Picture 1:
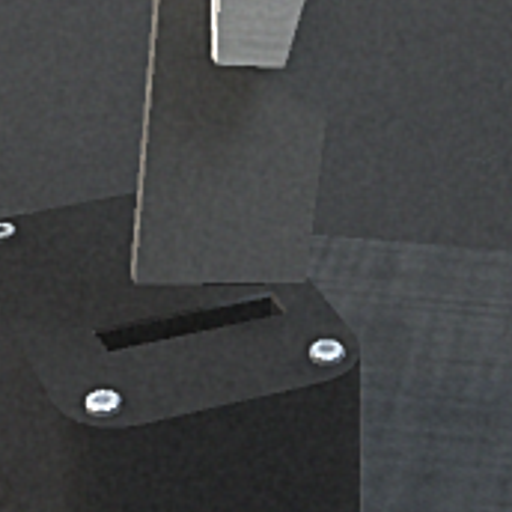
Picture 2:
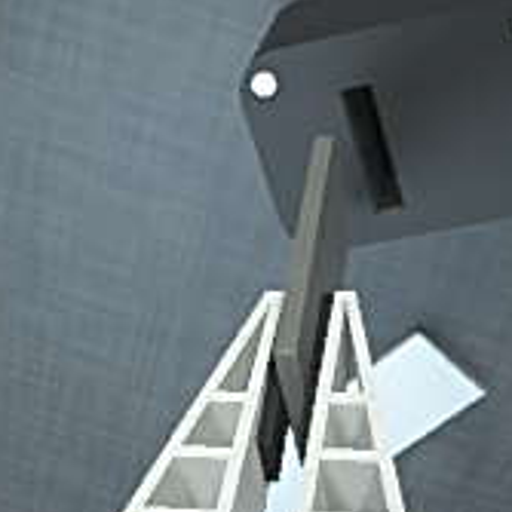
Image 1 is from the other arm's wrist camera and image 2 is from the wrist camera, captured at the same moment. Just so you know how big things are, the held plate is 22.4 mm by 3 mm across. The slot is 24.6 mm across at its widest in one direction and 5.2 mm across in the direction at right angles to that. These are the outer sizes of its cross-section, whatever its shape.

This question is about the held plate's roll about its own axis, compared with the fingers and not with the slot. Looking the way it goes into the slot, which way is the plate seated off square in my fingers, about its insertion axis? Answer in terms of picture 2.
Counterclockwise
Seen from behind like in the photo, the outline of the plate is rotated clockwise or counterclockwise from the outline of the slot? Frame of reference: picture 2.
clockwise
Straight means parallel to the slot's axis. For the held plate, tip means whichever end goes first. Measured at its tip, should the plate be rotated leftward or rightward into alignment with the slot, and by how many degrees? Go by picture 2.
Rightward, 2°
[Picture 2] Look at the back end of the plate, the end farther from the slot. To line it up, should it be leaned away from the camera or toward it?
Toward it
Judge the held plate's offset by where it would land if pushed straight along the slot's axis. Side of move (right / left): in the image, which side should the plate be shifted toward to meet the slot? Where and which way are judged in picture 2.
Right
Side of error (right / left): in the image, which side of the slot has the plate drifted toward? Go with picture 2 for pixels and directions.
Left
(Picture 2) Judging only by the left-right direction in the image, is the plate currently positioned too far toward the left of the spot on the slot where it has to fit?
Yes
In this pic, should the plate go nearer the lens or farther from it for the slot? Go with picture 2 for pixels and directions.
Nearer
